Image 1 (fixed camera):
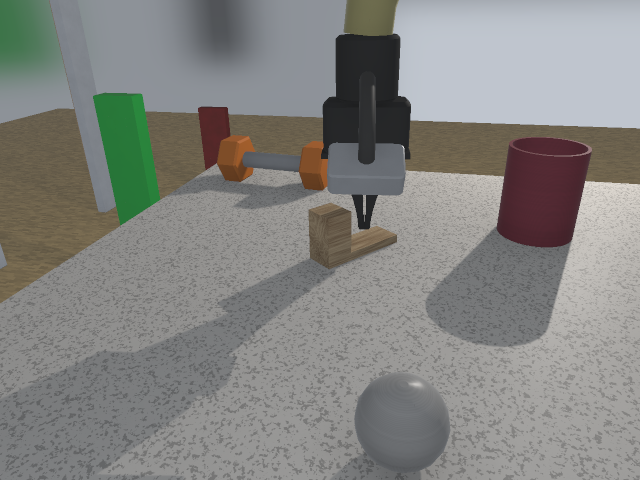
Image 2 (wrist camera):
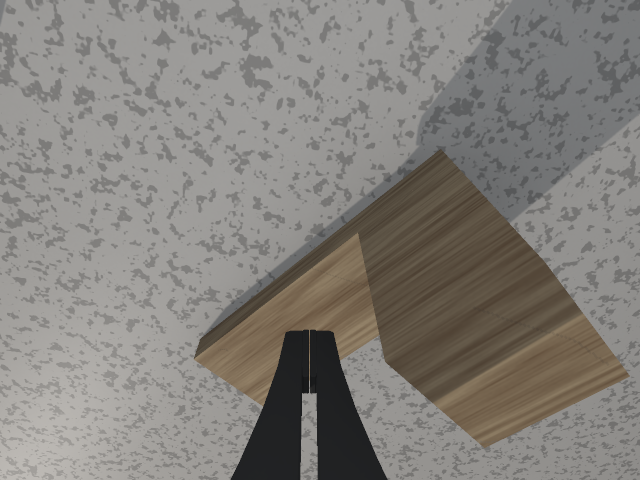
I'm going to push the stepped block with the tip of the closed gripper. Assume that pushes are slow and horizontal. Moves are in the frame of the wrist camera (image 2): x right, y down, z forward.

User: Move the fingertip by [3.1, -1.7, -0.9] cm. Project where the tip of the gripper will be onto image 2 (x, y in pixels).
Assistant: [446, 271]

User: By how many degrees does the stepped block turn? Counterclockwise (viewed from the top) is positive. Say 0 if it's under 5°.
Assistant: -8

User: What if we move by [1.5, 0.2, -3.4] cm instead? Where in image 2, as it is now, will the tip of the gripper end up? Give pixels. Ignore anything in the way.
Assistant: [395, 395]
